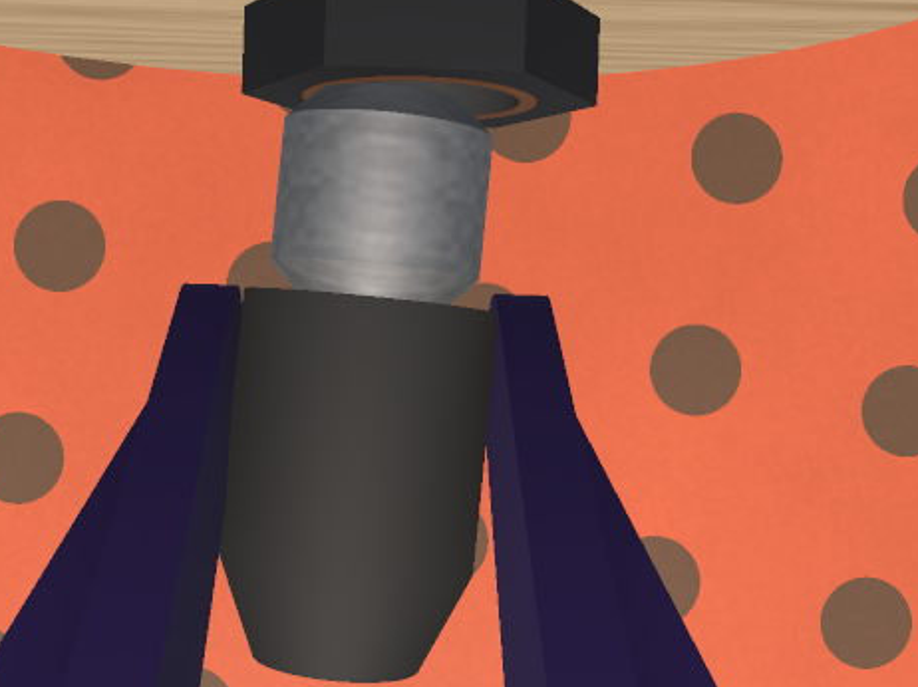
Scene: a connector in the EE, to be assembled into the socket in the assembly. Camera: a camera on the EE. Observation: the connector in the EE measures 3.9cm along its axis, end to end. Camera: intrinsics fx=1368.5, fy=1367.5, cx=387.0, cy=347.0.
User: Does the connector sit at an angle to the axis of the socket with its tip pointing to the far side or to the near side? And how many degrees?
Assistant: 0.3° to the far side
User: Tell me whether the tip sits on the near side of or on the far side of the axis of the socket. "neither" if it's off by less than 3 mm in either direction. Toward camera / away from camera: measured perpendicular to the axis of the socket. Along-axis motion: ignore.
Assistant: Near side
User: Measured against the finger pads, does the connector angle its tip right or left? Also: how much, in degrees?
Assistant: 3.8° right
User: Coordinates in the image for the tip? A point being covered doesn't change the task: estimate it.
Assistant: (391, 99)
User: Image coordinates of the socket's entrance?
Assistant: (419, 100)
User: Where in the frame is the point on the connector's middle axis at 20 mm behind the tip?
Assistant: (362, 388)
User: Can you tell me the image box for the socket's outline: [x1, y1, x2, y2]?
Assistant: [319, 79, 520, 117]
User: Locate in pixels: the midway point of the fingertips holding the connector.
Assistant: (364, 325)
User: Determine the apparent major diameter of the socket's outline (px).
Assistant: 201
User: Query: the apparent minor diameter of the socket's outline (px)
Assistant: 37
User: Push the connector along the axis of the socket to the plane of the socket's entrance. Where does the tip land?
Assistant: (392, 81)
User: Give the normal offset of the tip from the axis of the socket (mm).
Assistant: 7.0
